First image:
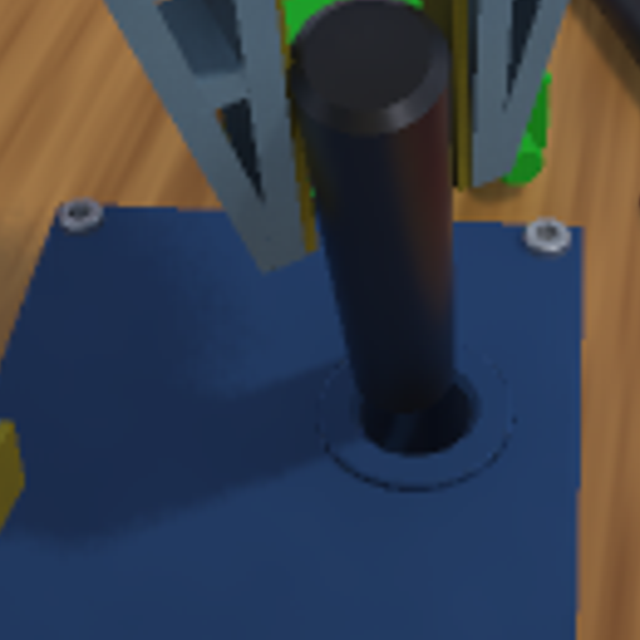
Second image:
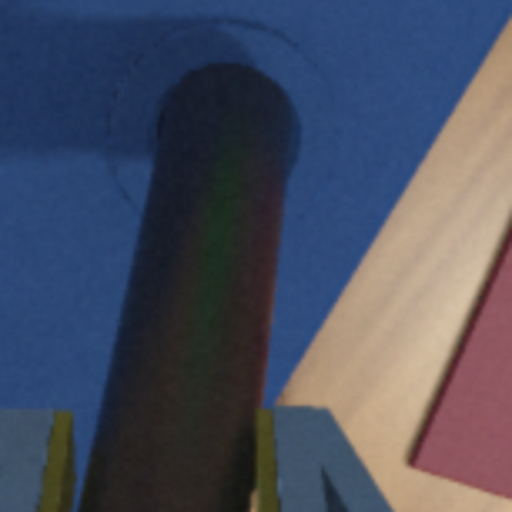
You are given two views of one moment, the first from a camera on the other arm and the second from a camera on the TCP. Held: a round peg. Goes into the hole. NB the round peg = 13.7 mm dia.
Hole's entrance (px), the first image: [415, 406]
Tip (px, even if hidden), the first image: [403, 366]
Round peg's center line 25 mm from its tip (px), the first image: [395, 296]
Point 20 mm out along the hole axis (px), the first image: [412, 298]
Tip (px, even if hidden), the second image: [230, 111]
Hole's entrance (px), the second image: [224, 138]
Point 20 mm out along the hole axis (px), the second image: [245, 181]
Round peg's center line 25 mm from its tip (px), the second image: [207, 251]
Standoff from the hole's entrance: 3.9 mm
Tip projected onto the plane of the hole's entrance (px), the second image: [226, 104]
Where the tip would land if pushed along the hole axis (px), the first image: [404, 386]

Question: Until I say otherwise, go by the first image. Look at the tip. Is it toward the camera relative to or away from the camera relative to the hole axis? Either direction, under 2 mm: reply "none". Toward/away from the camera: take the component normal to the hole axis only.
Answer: Away

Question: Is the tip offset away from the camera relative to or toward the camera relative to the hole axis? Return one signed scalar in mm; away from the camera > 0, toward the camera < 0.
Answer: 3.6

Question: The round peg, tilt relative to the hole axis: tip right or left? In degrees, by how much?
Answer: 2° right

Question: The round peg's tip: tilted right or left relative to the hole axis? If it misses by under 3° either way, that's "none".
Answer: none

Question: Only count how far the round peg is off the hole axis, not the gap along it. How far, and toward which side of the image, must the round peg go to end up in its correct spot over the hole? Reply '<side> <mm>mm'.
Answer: right 1.3mm

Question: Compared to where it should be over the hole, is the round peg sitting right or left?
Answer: left

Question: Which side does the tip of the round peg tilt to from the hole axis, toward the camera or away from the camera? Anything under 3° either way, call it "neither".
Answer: Away

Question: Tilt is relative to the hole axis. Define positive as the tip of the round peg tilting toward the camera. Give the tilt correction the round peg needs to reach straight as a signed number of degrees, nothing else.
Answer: 24

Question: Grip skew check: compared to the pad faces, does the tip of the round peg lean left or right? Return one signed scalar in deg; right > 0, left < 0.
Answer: 6
